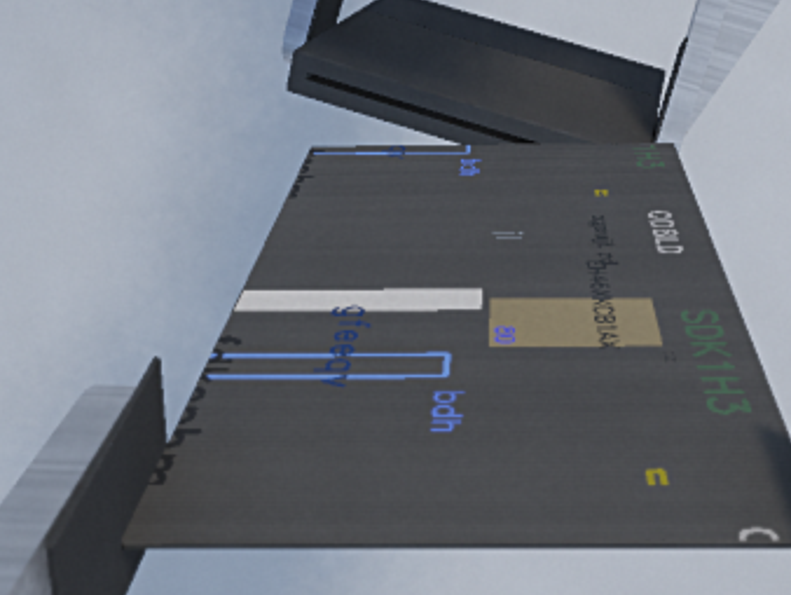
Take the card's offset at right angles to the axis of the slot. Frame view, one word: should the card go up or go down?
down

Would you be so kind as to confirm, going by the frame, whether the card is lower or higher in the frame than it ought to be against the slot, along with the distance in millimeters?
Higher, 0.9 mm

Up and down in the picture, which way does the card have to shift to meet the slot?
Down

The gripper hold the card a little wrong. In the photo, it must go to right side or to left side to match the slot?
Left side

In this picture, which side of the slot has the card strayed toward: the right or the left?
It has strayed toward the right.

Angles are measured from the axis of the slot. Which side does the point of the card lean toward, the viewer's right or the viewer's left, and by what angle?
The viewer's left, 10°

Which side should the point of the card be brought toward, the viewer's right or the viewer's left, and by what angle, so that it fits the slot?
The viewer's right, 10°

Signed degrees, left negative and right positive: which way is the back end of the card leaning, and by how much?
+10°

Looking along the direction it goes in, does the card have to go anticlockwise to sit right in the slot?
No

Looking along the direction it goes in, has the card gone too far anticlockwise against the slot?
Yes

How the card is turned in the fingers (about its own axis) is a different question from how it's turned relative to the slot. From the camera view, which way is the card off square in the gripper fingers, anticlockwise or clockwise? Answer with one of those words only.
anticlockwise

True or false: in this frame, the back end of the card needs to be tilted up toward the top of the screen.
True
